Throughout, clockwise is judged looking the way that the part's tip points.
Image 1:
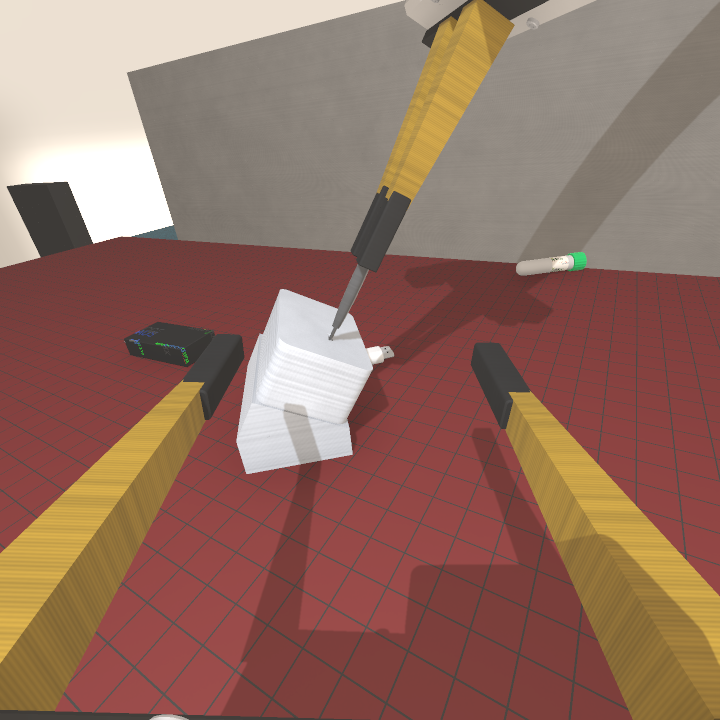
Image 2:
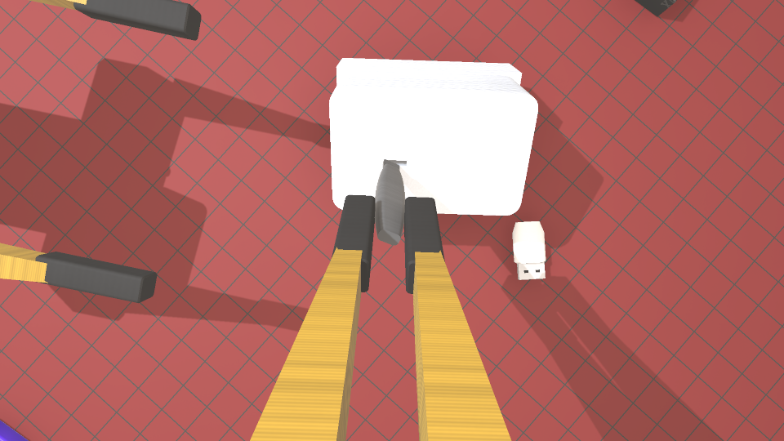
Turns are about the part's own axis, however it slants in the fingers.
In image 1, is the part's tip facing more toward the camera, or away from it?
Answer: away
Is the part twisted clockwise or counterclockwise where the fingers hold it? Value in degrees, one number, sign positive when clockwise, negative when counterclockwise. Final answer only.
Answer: 22.4
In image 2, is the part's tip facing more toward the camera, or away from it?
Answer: away
